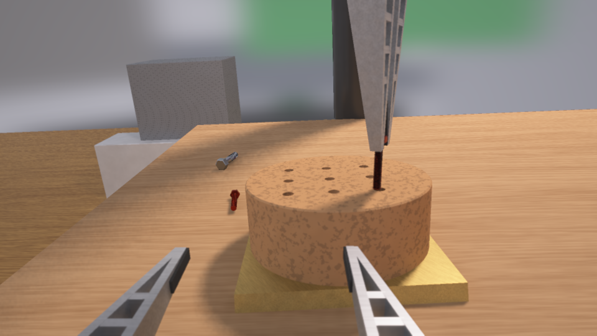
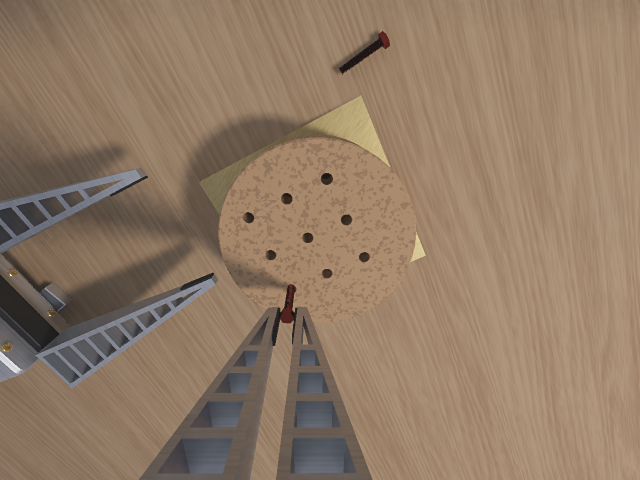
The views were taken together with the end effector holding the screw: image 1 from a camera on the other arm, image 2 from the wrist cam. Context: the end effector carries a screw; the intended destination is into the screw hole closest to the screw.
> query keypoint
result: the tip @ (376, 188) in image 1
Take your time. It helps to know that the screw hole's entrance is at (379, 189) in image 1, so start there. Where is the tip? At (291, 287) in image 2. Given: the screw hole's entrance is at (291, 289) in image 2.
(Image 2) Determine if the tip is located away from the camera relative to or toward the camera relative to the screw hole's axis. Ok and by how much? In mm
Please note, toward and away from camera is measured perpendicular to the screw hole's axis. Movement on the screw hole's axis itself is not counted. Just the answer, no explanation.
toward, 1 mm
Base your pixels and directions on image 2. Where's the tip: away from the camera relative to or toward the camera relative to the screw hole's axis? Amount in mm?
toward, 1 mm
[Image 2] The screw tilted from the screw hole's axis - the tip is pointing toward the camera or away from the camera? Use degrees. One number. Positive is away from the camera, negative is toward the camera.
-2.5
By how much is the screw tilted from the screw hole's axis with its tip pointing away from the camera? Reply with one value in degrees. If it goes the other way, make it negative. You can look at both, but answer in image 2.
-2.5
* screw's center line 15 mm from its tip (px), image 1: (378, 157)
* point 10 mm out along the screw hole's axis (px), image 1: (379, 168)
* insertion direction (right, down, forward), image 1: [0.05, 0.96, 0.26]
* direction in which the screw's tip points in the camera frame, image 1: [0.01, 0.96, 0.28]
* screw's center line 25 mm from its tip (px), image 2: (286, 318)
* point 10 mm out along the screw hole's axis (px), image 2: (289, 299)
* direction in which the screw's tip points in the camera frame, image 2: [0.01, -0.40, 0.92]
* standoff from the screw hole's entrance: 0 mm
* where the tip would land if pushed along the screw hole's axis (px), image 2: (291, 287)
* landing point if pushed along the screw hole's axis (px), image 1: (376, 188)
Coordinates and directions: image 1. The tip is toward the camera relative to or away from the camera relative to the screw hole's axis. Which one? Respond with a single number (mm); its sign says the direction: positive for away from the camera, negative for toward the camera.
0
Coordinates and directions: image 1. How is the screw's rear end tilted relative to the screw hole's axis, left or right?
right
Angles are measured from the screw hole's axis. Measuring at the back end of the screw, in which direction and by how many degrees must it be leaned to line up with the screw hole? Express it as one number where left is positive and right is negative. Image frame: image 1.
+2.5°
